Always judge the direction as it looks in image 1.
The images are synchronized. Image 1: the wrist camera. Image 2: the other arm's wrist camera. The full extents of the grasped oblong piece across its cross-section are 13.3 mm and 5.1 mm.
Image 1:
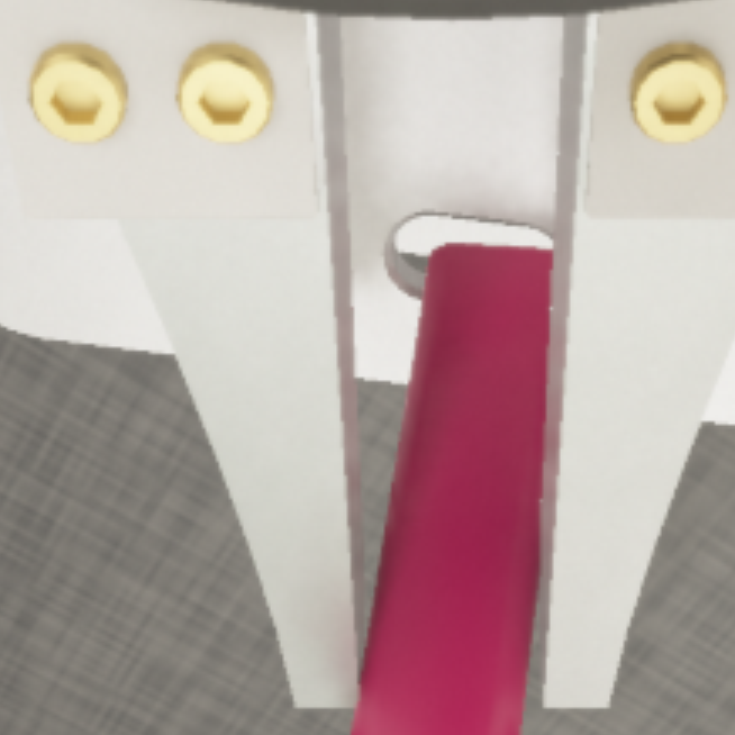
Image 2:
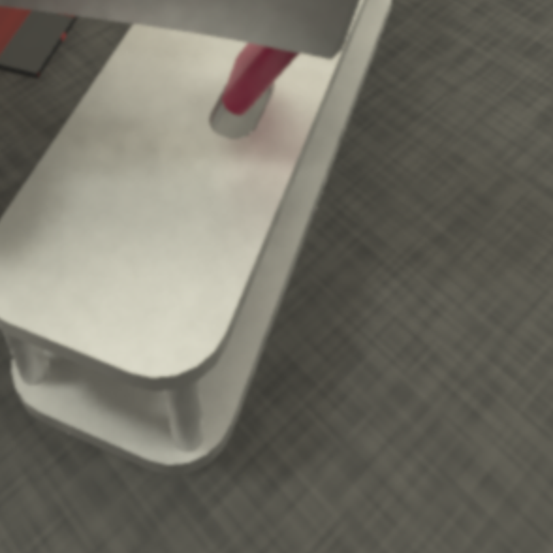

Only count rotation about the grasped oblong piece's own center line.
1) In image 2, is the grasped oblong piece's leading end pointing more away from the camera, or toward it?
Away
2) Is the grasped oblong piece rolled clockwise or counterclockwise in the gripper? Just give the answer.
Counterclockwise
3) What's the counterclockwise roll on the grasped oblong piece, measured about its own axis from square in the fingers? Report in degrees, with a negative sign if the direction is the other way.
+3
